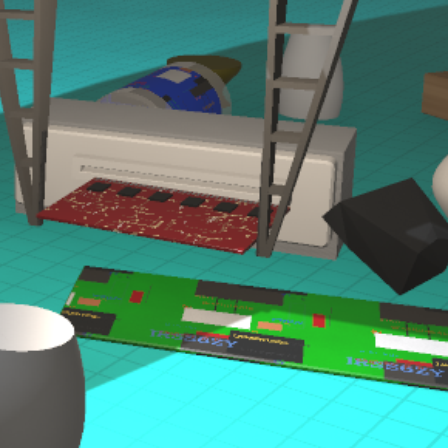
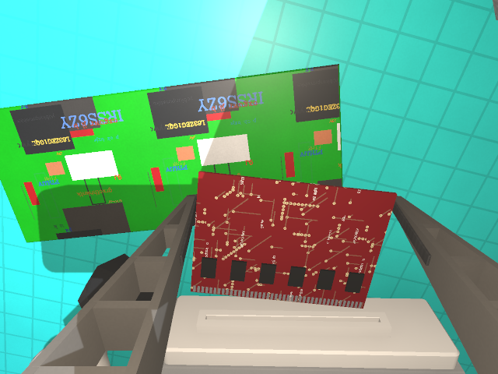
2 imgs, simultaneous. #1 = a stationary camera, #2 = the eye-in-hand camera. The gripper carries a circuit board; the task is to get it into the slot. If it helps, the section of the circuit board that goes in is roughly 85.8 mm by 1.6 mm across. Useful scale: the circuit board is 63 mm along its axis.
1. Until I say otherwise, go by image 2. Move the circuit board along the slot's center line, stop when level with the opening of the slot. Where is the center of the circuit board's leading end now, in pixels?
(276, 315)
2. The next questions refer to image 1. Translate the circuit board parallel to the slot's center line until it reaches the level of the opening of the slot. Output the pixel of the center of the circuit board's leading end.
(193, 186)
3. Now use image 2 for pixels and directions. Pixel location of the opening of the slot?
(292, 318)
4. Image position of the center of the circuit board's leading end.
(277, 299)
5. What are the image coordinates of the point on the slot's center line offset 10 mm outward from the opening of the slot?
(293, 302)
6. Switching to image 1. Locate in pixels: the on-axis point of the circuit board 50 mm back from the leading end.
(146, 224)
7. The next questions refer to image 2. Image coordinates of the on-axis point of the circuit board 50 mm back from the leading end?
(293, 208)
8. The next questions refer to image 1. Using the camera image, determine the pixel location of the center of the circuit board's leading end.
(188, 192)
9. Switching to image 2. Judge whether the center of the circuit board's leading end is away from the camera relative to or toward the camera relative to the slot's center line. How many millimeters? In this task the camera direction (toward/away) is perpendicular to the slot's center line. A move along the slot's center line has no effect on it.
away, 0.8 mm
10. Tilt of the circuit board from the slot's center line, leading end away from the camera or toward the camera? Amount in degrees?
toward, 1 degree
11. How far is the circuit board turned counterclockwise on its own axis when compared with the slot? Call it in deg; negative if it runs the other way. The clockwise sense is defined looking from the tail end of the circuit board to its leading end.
+1
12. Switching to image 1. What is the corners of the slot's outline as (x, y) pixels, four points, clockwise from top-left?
(82, 166), (277, 190), (277, 196), (82, 171)
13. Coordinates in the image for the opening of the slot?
(176, 180)
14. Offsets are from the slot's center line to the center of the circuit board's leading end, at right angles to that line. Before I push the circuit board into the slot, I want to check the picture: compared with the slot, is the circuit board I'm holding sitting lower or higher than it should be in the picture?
lower
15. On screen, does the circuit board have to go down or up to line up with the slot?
Up
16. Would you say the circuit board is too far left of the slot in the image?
No
